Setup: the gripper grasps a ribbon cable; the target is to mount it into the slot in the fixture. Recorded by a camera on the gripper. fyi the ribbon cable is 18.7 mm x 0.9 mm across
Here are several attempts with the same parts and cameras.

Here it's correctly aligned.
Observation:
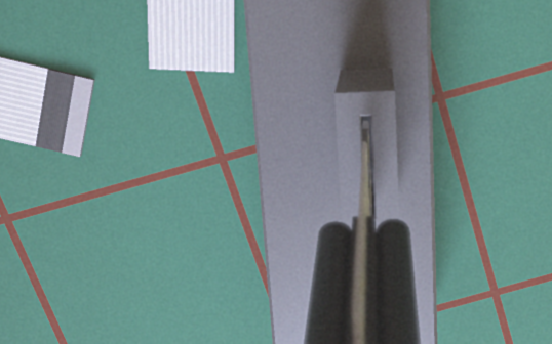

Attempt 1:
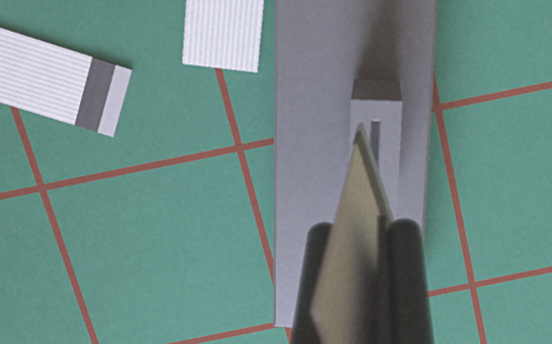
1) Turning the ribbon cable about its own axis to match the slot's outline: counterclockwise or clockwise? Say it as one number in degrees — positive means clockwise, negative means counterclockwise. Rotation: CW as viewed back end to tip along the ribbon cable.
19.2
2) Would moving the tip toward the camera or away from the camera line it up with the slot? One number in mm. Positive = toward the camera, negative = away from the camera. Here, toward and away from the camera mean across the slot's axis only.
-6
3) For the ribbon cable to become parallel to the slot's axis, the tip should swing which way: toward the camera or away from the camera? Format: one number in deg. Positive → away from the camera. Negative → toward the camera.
-0.3
